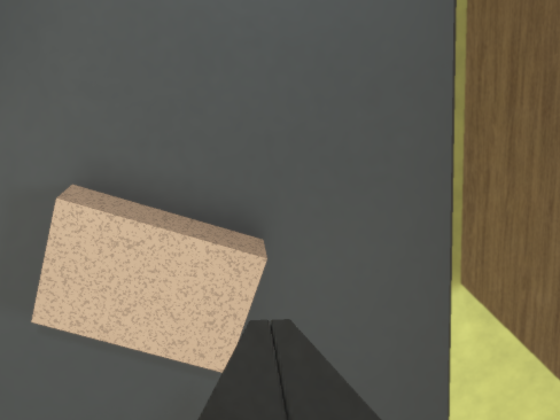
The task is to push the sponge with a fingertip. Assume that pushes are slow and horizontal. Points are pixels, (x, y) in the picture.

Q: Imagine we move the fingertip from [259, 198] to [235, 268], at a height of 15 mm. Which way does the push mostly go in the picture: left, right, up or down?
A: down

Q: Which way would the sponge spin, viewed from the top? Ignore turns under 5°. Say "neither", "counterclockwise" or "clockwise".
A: clockwise
